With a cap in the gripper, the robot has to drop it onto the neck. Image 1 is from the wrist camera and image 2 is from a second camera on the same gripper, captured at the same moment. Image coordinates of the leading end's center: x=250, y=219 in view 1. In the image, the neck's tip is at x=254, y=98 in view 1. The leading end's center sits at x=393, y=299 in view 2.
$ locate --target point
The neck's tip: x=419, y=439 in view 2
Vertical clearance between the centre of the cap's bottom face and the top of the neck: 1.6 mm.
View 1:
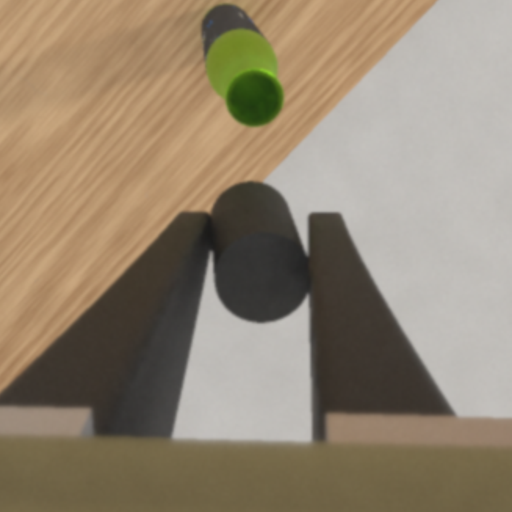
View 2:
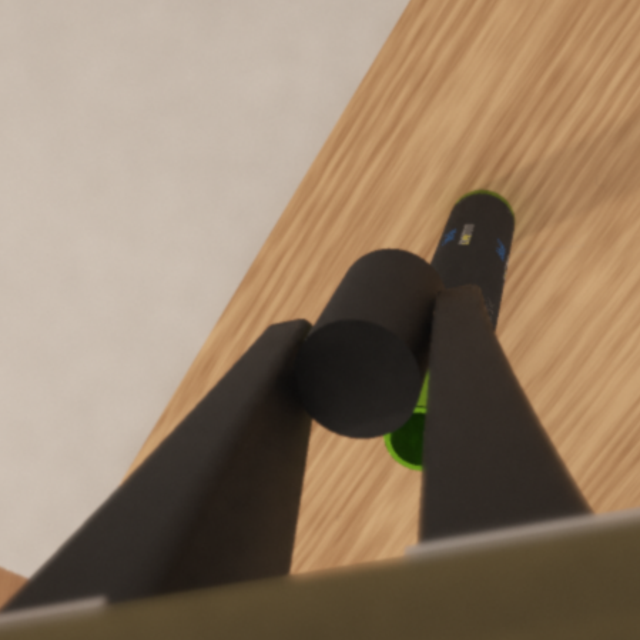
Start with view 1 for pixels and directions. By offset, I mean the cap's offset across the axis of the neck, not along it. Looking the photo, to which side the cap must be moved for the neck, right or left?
Right
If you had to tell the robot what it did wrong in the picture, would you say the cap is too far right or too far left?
I'd say it's too far left.
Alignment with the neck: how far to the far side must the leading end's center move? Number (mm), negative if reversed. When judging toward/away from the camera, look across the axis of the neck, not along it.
-22
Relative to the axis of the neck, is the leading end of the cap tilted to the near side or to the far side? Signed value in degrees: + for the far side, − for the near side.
0
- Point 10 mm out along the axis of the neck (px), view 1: x=259, y=109
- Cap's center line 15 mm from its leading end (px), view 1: x=256, y=248
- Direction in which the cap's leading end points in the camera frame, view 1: [-0.06, -0.29, 0.96]
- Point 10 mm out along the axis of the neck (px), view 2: x=409, y=471
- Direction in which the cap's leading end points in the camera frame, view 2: [0.19, -0.31, 0.93]
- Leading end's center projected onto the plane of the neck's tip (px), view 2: x=394, y=295
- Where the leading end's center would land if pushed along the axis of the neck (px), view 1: x=249, y=216
